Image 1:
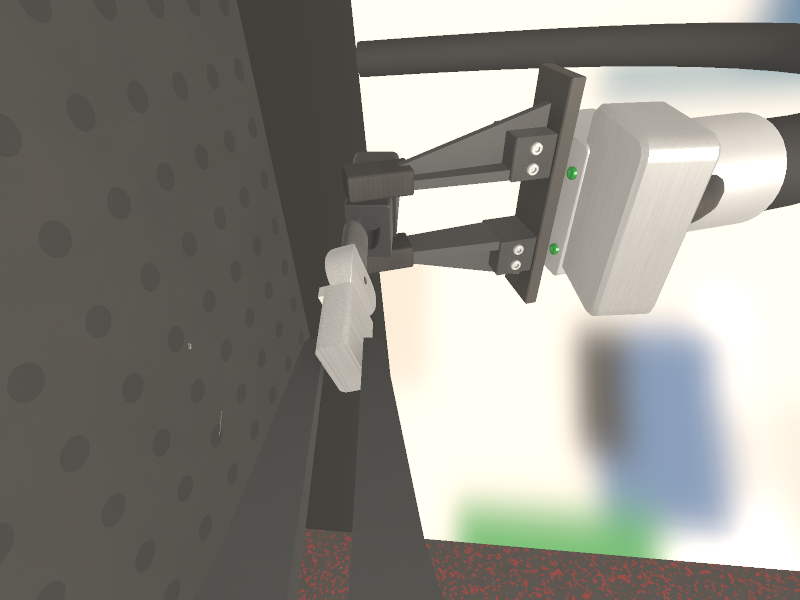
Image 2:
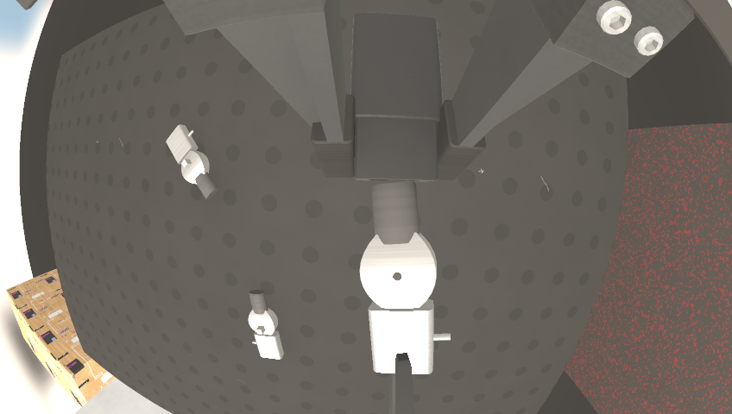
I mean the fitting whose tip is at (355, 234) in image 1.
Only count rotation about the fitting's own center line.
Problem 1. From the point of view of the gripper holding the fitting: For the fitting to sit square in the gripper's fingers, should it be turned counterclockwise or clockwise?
Clockwise
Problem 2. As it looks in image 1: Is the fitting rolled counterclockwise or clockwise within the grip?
Counterclockwise
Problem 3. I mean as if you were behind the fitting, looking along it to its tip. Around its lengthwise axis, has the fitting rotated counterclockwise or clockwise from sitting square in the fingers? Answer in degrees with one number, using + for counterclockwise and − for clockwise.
16
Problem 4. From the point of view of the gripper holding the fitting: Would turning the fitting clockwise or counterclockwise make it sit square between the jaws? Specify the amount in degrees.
16° clockwise
